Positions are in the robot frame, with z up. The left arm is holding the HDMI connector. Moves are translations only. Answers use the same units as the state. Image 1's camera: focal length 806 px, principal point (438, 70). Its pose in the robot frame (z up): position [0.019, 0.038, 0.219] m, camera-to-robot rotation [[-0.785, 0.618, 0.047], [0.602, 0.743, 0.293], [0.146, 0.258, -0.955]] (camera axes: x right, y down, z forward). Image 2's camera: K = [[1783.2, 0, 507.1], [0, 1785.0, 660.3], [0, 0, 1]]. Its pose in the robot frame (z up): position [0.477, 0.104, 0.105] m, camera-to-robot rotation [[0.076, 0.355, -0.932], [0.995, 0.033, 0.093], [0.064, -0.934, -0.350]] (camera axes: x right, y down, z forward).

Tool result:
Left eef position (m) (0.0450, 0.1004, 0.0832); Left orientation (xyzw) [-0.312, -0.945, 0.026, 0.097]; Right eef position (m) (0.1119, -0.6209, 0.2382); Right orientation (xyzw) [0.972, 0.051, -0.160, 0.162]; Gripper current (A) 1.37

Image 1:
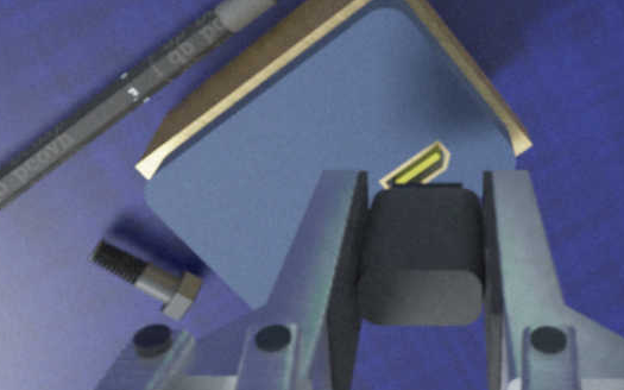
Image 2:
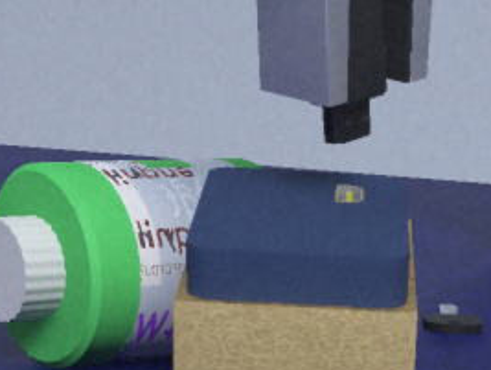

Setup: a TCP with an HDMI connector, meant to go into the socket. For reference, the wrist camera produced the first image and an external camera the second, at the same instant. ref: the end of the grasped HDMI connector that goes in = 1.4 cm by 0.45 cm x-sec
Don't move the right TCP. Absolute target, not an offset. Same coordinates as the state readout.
(0.1119, -0.6209, 0.2382)
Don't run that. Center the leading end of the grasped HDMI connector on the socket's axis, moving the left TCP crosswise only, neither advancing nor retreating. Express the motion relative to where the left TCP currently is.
(0.0025, 0.0002, -0.0004)
